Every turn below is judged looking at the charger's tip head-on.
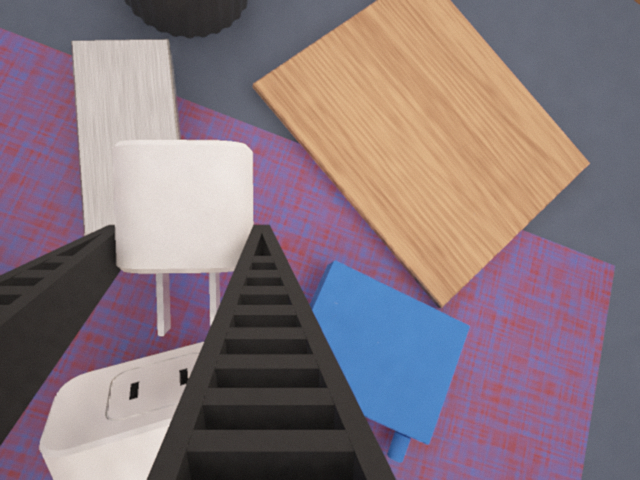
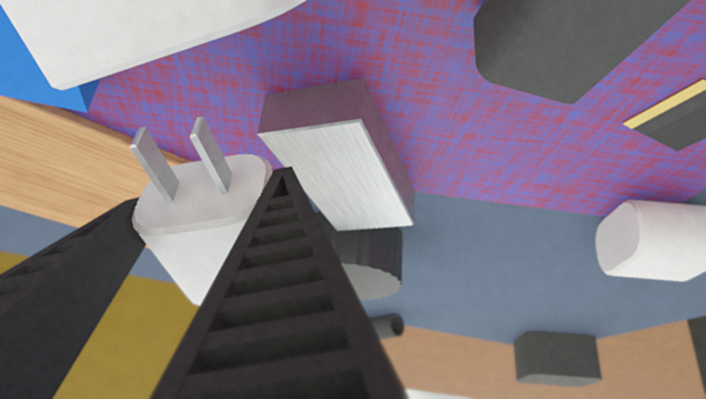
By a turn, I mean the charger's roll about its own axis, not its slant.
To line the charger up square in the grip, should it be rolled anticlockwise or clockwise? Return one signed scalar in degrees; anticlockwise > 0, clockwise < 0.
+4

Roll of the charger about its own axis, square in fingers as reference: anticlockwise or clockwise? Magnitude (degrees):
4° clockwise
